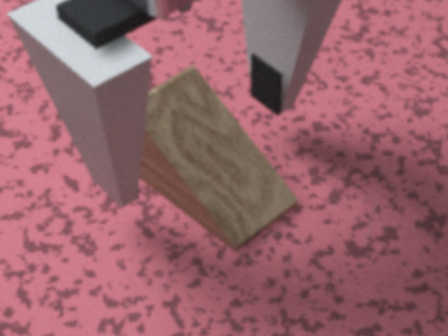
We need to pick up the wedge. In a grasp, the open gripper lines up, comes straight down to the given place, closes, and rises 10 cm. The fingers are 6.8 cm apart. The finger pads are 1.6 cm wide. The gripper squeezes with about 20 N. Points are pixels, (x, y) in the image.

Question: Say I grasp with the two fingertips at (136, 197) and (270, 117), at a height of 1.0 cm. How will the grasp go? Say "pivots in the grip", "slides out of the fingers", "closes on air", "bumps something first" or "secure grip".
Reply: secure grip
